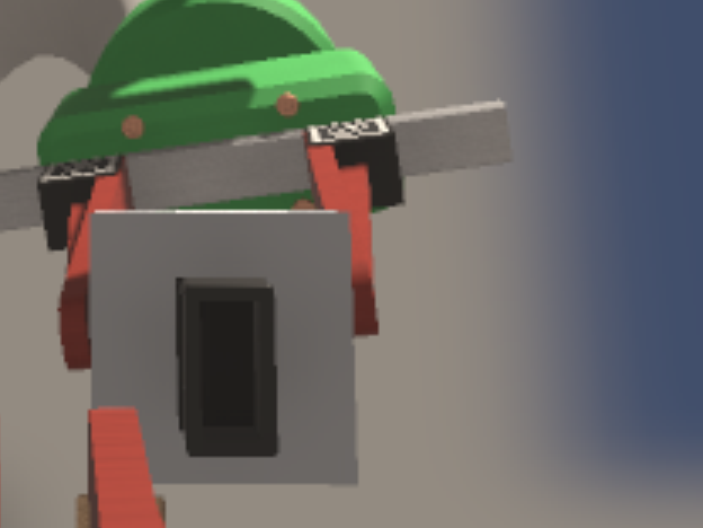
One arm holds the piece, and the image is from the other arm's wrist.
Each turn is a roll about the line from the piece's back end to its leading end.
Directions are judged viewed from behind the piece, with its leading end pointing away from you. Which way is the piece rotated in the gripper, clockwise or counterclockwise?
Counterclockwise
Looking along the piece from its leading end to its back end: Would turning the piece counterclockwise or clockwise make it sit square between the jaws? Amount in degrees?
7° counterclockwise
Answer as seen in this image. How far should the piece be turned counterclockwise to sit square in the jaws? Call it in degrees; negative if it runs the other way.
7
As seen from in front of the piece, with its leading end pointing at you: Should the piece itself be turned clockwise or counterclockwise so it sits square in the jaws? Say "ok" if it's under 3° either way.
Counterclockwise
